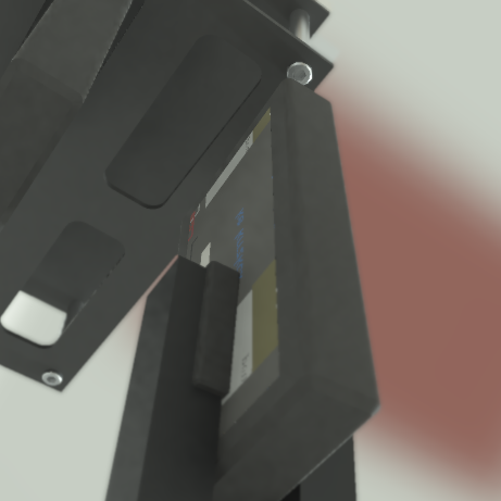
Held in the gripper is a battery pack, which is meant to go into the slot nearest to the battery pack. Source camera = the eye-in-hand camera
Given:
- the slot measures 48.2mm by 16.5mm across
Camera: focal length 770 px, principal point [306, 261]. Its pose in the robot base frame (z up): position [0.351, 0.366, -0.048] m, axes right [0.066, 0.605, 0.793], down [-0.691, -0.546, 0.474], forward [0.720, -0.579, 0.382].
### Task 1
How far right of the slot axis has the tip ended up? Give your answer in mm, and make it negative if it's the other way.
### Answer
17.5

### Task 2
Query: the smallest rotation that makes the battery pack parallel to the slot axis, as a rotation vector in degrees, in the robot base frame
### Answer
[0, -3, 1]

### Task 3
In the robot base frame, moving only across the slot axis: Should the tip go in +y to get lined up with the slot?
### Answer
no

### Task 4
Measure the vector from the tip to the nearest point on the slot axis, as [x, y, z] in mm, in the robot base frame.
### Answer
[-1.3, -10.7, -14.3]

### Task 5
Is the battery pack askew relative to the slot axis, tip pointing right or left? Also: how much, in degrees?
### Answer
3 degrees left

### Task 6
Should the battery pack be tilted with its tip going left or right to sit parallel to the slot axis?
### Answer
right

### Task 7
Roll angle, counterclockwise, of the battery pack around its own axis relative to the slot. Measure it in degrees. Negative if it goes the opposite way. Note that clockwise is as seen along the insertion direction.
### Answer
3

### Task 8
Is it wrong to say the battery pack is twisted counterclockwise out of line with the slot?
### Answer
No

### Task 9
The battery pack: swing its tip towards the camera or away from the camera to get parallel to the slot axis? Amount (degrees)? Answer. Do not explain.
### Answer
1 degree away

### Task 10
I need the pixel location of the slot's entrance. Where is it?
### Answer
[179, 128]

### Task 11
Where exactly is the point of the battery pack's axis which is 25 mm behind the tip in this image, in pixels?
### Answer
[253, 235]

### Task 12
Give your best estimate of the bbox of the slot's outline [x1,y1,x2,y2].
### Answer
[97, 27, 268, 214]

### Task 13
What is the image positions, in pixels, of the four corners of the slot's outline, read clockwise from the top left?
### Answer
[205, 27], [268, 71], [156, 214], [97, 180]

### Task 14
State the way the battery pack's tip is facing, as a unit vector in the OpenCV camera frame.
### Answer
[-0.05, -0.64, 0.77]

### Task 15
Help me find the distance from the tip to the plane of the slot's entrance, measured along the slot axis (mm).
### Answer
15.9

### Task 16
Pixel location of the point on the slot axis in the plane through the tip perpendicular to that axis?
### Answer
[170, 164]

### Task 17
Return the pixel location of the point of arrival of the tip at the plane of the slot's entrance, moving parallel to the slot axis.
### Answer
[256, 129]
